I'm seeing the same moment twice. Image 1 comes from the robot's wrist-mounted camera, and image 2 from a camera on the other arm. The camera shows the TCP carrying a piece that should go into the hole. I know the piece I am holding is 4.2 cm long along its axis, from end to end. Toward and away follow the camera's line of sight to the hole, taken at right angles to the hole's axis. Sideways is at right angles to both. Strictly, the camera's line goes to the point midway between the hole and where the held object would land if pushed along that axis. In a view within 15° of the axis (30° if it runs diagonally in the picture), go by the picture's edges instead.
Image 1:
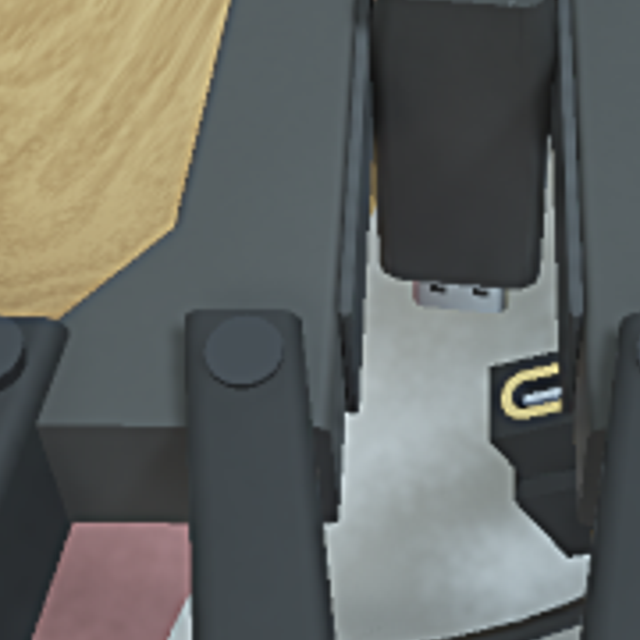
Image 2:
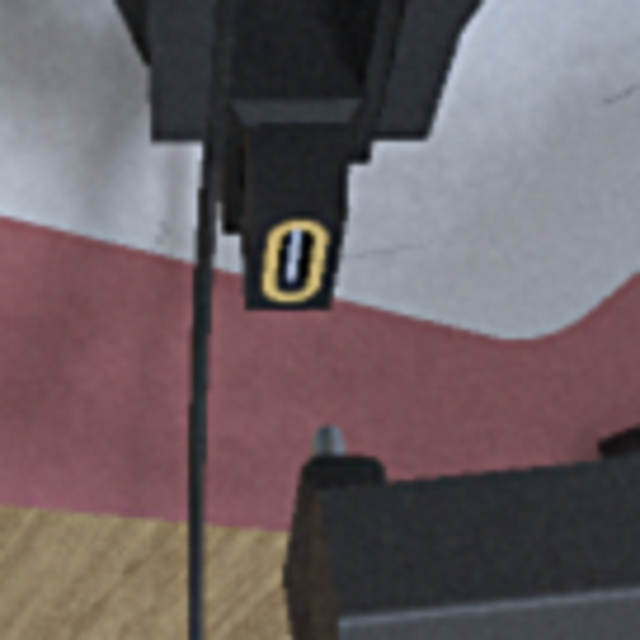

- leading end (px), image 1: (460, 299)
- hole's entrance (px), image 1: (554, 387)
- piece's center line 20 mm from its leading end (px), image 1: (462, 160)
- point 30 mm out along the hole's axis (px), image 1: (411, 216)
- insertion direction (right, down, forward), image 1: [0.41, 0.63, 0.66]
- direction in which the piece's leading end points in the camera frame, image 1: [-0.02, 0.68, 0.73]
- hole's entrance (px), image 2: (294, 262)
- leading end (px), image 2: (321, 468)
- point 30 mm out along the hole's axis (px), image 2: (317, 591)
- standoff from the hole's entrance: 18.8 mm
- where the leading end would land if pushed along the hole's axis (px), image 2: (306, 268)
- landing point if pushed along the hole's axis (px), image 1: (546, 400)
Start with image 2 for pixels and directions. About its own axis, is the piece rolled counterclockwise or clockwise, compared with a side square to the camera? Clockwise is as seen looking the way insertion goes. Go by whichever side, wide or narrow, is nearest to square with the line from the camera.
clockwise
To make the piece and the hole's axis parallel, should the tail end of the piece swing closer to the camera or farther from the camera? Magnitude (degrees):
24.9 deg farther
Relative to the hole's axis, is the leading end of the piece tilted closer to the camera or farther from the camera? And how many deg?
24.9 deg farther
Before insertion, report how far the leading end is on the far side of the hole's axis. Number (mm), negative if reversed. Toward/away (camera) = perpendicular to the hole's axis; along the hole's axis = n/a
+0.9
